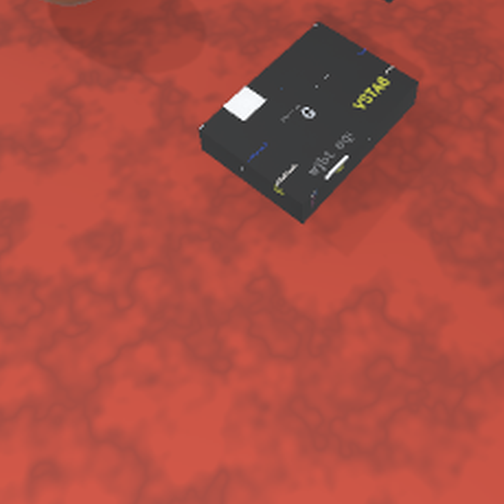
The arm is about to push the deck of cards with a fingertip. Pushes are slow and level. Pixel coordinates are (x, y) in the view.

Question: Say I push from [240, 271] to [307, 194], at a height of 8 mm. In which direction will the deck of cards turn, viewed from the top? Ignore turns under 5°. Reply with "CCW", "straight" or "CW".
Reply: CCW
